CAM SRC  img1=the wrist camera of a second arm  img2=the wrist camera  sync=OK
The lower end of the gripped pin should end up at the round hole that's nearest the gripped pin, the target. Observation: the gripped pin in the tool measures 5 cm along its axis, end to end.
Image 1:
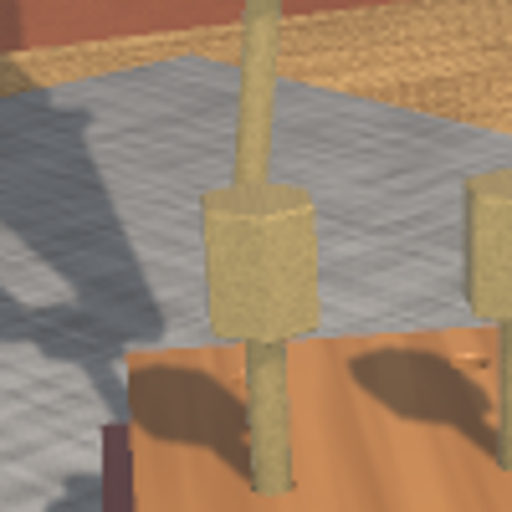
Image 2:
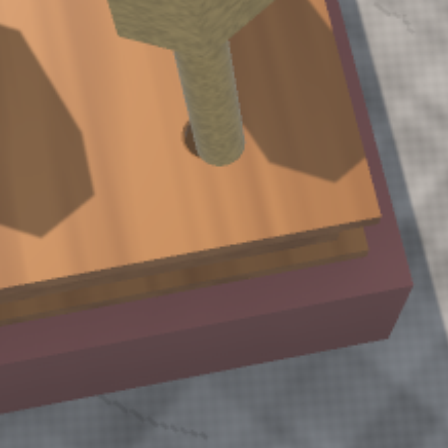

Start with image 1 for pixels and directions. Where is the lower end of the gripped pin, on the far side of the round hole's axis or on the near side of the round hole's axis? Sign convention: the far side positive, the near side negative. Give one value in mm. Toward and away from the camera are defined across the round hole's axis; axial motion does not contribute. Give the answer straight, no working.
10.9
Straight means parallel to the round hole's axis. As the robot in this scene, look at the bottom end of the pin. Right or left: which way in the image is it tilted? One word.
left
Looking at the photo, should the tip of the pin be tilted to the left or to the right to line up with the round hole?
To the right.
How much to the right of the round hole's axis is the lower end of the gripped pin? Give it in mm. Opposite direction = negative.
1.1
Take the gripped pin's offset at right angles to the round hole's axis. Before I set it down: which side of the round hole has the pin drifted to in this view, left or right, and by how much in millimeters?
Right, 1.1 millimeters
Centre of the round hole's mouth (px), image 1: (251, 379)
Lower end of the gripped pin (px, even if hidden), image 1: (248, 209)
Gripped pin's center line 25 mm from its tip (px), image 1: (260, 41)
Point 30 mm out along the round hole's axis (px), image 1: (239, 182)
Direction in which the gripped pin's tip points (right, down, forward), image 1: [-0.14, 0.90, 0.41]
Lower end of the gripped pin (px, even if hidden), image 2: (220, 145)
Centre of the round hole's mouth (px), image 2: (208, 136)
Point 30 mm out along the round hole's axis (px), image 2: (218, 13)
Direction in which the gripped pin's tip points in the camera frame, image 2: [0.12, 0.31, 0.94]
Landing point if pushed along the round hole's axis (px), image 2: (213, 223)
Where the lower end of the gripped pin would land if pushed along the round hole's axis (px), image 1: (256, 350)
